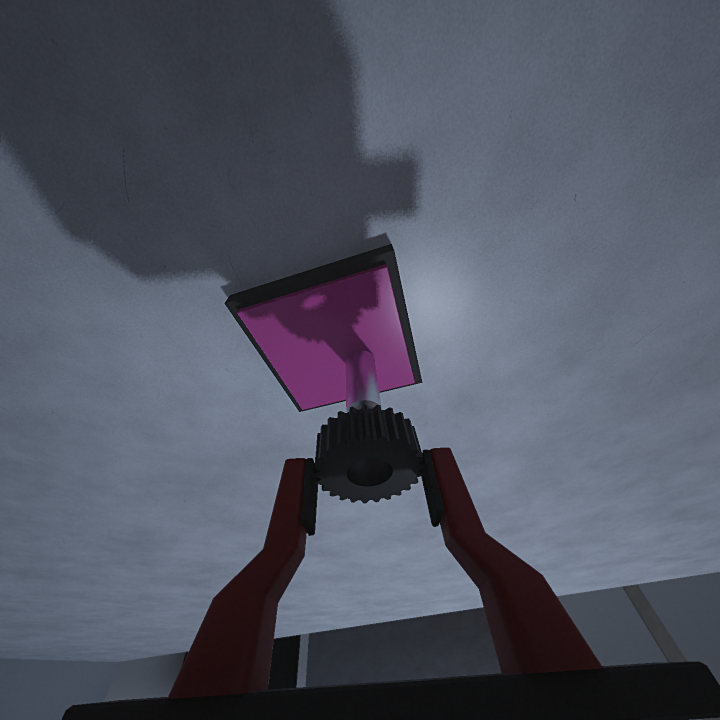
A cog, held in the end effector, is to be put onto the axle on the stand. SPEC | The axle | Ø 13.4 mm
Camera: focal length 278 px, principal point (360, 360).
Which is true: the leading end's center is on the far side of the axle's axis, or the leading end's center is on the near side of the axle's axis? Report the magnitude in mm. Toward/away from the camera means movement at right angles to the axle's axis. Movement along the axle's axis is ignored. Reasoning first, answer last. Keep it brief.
Leading end at (366, 441), axle at (364, 414)
Gap along the axis ≈ 12.7 mm
Pushed straight on, it lands at (364, 411)
Its miss has a component of 3.6 px to the near side
Scale that way ≈ 1.73 px/mm
Offset = 3.6 / 1.73 = 2.1 mm
=> near side, 2.1 mm

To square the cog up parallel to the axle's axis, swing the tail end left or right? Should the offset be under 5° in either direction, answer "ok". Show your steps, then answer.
Leading end at (366, 441)
10 mm back along its center line: (369, 467)
If it were straight, that would be at (368, 469)
The difference has a component of 0.5 px right
At about 3.28 px/mm, that's 0.5 / 3.28 = 0.2 mm
Its tail end leans asin(0.2 / 10) = 1° that way, so its leading end points left
=> ok

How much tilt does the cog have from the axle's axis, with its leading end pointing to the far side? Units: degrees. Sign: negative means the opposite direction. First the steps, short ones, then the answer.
Leading end at (366, 441)
10 mm back along its center line: (369, 467)
If it were straight, that would be at (368, 469)
The difference has a component of 1.7 px to the near side
At about 1.69 px/mm, that's 1.7 / 1.69 = 1.0 mm
Its tail end leans asin(1.0 / 10) = 6° that way, so its leading end points to the far side
=> 6

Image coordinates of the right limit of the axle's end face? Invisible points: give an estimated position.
(378, 413)

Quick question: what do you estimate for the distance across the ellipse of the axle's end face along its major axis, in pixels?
29 px

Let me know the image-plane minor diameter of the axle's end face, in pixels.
18 px

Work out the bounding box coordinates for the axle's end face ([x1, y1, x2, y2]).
[349, 405, 378, 423]

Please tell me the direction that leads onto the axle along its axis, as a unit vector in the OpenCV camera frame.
[-0.05, -0.64, 0.77]

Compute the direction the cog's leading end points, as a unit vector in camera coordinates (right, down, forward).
[-0.06, -0.56, 0.83]

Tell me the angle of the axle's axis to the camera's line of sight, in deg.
51°

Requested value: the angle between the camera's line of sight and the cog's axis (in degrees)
51°

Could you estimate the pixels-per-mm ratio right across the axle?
2.7
